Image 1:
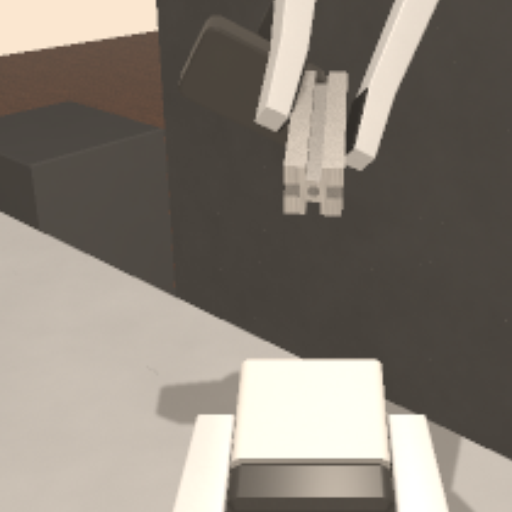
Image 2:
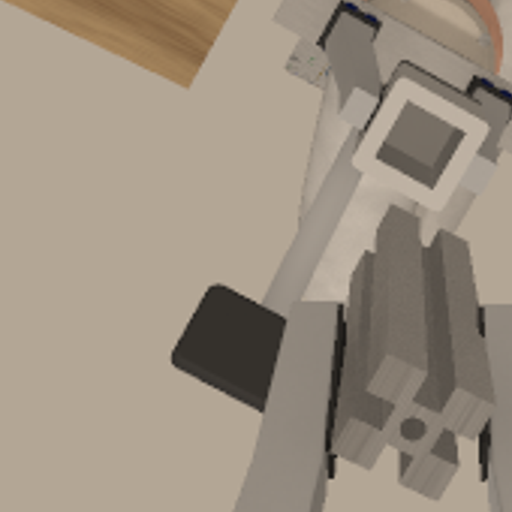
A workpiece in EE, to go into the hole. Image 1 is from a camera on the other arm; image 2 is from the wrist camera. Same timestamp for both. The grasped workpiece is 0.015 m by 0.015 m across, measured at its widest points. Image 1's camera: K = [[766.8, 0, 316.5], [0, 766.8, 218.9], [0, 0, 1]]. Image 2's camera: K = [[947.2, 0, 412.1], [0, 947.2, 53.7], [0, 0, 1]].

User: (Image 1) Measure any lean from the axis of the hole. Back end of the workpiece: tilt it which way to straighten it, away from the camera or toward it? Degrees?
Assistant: Away from the camera, 2.7°

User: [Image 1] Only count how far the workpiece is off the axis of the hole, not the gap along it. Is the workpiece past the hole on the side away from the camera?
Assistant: No

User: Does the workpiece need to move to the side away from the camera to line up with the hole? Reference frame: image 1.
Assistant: Yes

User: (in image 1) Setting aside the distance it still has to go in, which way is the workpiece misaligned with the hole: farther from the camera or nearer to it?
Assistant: Nearer

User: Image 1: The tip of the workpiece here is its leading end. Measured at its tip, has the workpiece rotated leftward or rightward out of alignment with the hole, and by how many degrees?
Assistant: Leftward, 2.6°

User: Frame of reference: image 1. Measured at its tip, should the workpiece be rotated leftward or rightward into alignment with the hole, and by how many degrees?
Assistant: Rightward, 2.6°

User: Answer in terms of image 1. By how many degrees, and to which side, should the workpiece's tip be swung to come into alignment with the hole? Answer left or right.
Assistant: 2.6 degrees, right
